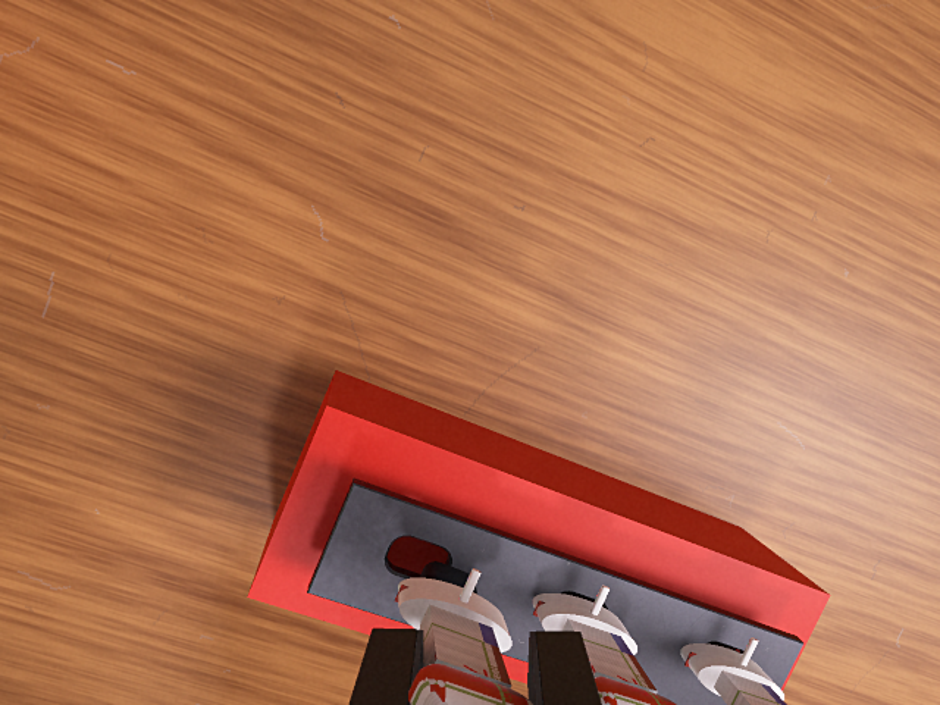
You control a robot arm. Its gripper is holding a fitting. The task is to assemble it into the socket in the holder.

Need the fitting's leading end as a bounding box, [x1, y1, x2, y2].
[420, 561, 472, 598]

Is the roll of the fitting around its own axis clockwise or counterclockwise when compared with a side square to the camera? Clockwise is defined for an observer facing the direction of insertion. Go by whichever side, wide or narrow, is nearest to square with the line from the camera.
Clockwise

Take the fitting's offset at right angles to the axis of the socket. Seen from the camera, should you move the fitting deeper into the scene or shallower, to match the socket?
Shallower

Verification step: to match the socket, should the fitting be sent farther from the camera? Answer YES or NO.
NO

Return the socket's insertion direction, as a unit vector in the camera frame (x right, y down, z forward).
[-0.15, -0.16, 0.98]

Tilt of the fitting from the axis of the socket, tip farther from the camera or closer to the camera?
Farther

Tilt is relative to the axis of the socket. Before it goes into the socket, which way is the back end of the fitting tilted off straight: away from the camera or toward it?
The back end is tilted 2.6° toward the camera.

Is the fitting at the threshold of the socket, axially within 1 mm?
Yes

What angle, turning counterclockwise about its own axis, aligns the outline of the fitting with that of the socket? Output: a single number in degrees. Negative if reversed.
1.3

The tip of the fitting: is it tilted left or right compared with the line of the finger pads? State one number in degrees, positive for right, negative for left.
-8.3

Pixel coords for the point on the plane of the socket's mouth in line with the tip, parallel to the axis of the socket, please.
[446, 578]

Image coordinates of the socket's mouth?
[418, 560]

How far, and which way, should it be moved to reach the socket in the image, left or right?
6 mm left

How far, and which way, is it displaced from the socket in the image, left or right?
6 mm right

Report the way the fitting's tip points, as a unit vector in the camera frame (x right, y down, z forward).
[-0.13, -0.12, 0.98]

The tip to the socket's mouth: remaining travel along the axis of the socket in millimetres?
1 mm

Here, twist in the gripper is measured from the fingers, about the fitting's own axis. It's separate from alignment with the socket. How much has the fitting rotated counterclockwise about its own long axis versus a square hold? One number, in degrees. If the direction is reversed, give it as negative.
-24.0

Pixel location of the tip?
[446, 580]

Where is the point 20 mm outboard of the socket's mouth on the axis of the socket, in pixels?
[424, 598]
